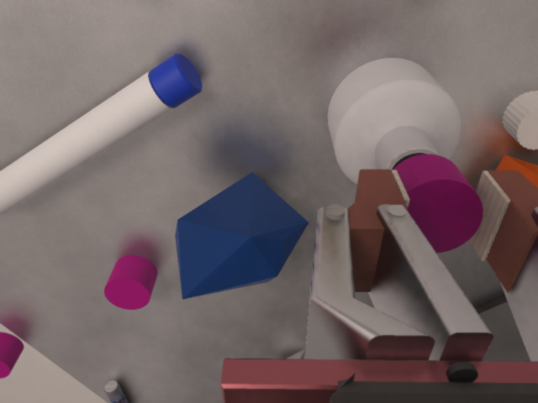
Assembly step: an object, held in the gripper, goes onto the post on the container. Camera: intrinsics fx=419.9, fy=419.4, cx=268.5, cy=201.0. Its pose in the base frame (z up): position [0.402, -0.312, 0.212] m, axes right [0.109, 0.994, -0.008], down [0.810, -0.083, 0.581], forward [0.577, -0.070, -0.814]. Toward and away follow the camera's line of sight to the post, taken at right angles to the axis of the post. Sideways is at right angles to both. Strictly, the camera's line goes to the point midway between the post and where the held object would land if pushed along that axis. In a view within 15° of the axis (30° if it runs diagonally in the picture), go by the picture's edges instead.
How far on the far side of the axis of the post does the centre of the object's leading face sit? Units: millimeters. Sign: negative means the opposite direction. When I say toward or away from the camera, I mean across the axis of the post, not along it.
0
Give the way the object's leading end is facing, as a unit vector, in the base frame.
[0.13, 0.07, -0.99]
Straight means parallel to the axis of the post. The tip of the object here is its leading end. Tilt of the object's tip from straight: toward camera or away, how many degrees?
Away, 8.3°
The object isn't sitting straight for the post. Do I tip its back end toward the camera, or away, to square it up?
Away
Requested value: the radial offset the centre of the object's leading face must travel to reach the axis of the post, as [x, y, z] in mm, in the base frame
[0.2, -0.1, 0.0]
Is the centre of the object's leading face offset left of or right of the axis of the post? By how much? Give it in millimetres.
0 mm
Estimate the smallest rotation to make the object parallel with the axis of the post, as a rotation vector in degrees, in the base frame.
[-4, 7, 0]
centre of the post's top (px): (414, 174)
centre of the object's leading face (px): (422, 188)
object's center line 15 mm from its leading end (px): (433, 211)
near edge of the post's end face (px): (403, 153)
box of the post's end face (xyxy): [385, 149, 443, 197]
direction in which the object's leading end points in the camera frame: [0.09, -0.48, 0.87]
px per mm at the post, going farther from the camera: 2.3
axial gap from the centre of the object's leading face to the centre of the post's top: 10 mm
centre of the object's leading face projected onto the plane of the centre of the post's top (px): (414, 173)
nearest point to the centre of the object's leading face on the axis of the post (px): (422, 189)
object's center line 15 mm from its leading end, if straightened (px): (436, 215)
